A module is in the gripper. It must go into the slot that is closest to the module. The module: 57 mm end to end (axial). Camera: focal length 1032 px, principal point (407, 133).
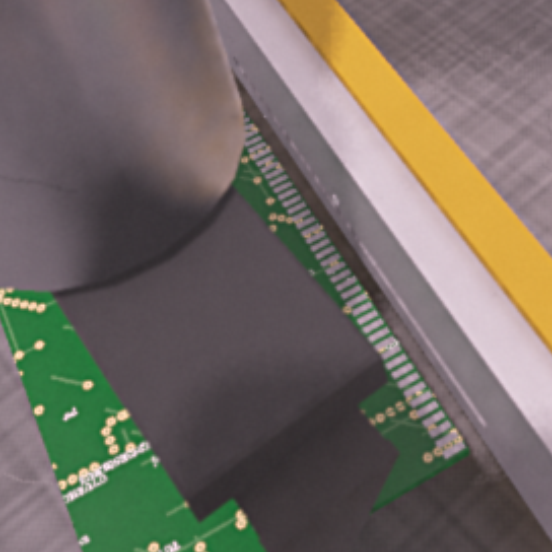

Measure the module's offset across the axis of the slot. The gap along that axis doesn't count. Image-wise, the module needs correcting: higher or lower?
Higher
